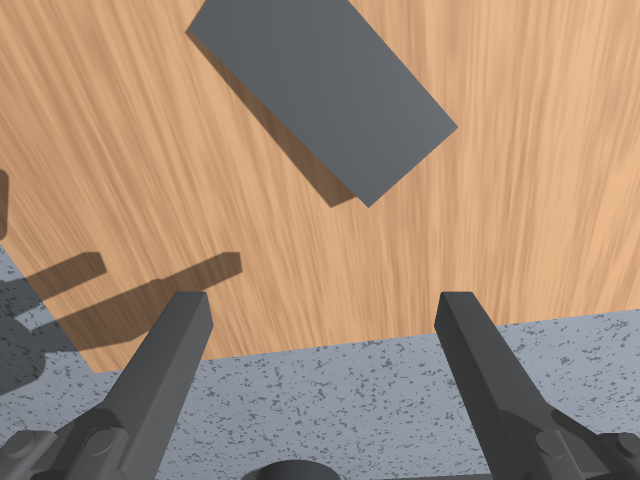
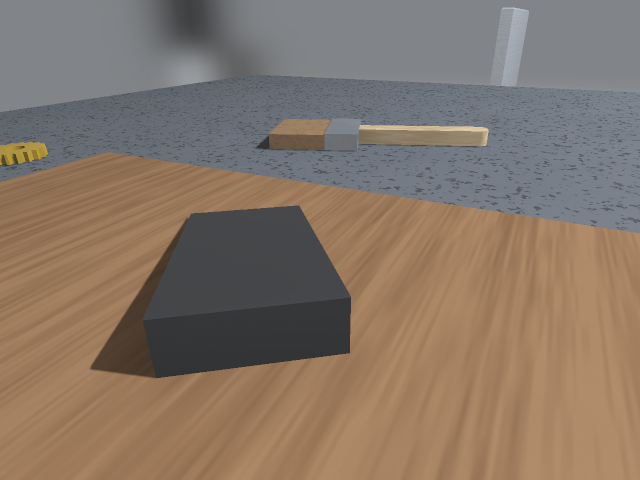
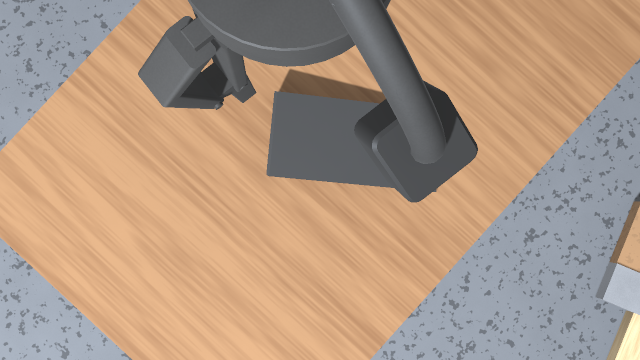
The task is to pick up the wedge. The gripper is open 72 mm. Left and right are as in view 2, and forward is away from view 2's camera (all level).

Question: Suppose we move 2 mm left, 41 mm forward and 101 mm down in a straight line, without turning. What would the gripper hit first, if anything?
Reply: The wedge
